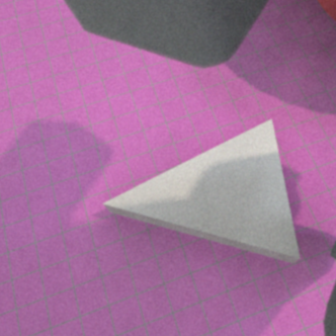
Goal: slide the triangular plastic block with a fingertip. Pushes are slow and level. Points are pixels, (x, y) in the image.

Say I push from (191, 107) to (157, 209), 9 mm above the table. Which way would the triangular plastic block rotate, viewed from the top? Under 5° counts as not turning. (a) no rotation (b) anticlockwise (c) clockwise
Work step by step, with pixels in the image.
In the image, it goes mostly down.
The center of mass is at (224, 194).
The push's line passes left of the center of mass.
Pushing down, left of the center of mass, turns it counterclockwise.
Answer: b
